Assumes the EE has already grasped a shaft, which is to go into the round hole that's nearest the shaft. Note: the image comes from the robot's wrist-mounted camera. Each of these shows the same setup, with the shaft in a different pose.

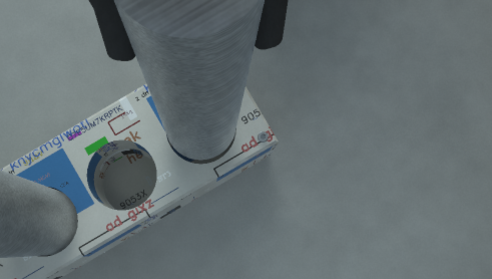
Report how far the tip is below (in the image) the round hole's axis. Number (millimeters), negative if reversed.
0.0

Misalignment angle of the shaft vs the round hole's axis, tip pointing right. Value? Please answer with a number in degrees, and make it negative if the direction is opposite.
0

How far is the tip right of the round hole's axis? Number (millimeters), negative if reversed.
0.0

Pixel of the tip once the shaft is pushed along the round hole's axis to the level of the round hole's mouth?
(201,128)

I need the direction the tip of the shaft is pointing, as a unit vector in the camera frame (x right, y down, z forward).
[0.02, 0.02, 1.00]

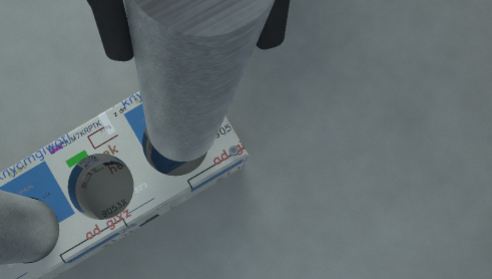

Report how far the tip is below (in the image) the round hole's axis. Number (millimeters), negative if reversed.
-2.9

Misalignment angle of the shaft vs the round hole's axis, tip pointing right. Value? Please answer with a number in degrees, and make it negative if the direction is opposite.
-5

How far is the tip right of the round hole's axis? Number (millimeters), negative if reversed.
4.7

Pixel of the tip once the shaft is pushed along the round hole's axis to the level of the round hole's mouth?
(184,136)

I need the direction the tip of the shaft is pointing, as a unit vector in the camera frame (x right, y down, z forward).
[-0.06, 0.03, 1.00]

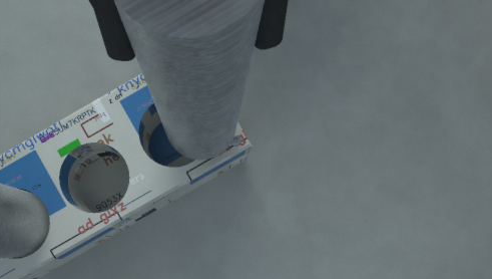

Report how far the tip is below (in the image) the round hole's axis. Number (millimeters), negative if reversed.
-1.6

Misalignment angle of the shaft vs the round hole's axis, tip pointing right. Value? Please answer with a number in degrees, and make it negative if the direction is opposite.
0

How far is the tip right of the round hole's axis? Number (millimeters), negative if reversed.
12.4

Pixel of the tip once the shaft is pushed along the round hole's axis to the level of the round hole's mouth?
(200,128)

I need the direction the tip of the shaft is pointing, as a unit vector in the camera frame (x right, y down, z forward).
[0.02, 0.02, 1.00]
